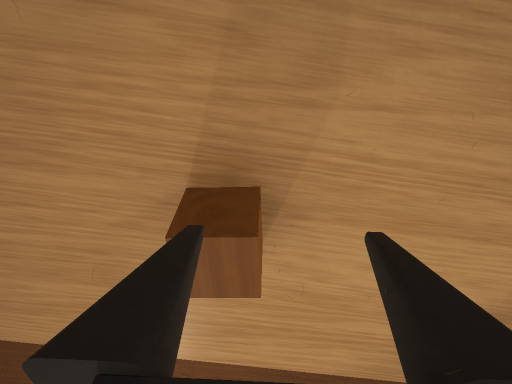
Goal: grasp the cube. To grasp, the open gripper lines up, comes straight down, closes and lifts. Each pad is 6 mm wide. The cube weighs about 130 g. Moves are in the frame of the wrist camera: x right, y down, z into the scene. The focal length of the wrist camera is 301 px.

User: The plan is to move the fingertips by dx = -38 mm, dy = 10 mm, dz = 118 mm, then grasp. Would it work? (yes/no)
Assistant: yes

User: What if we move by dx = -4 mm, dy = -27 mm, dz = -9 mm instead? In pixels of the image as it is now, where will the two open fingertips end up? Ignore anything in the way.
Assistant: [190, 163] and [363, 169]

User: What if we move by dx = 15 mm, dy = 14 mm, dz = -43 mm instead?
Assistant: [231, 298] and [476, 309]

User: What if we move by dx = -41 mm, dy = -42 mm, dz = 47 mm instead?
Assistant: [146, 147] and [263, 151]

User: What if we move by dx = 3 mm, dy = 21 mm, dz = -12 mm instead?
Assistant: [205, 288] and [383, 296]

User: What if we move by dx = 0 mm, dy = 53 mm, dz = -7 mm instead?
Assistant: [200, 365] and [371, 373]

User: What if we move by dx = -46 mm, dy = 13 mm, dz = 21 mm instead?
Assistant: [118, 251] and [255, 257]

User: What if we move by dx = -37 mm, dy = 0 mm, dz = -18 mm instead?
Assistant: [95, 235] and [281, 243]

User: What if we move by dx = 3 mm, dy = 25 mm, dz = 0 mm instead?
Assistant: [211, 288] and [372, 294]
